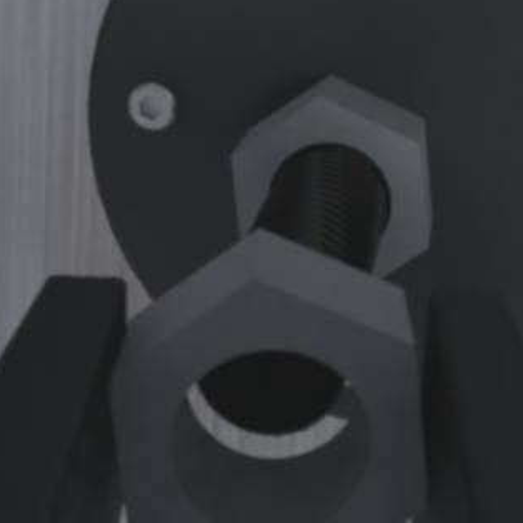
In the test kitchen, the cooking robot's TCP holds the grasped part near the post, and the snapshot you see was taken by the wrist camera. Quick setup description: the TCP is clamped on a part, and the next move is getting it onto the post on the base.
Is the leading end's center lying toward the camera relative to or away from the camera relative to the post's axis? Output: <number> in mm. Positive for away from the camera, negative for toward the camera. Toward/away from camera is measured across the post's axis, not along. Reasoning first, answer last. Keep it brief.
Leading end at [275, 375], post at [268, 365]
Gap along the axis ≈ 1.5 mm
Pushed straight on, it lands at [278, 365]
Its miss has a component of 3.8 px toward the camera
Scale that way ≈ 12.7 px/mm
Offset = 3.8 / 12.7 = 0.3 mm
Answer: -0.3

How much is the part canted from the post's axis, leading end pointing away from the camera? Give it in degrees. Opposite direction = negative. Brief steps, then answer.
If it were straight, the part would be seen about 28° from end-on
It's seen about 24° from end-on
Its tail end leans 28 - 24 = 4° toward the camera, so its leading end points away from the camera
Answer: 4

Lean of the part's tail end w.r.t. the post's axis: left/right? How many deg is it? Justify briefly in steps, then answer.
Leading end at [275, 375]
10 mm back along its center line: [271, 442]
If it were straight, that would be at [249, 446]
The difference has a component of 19.1 px right
At about 15.73 px/mm, that's 19.1 / 15.73 = 1.2 mm
Its tail end leans asin(1.2 / 10) = 7° that way, so its leading end points left
Answer: right, 7°
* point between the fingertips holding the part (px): [273, 402]
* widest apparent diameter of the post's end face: 158 px
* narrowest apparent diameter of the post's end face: 145 px
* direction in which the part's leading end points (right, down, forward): [-0.08, -0.17, 0.98]
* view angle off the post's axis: 27°
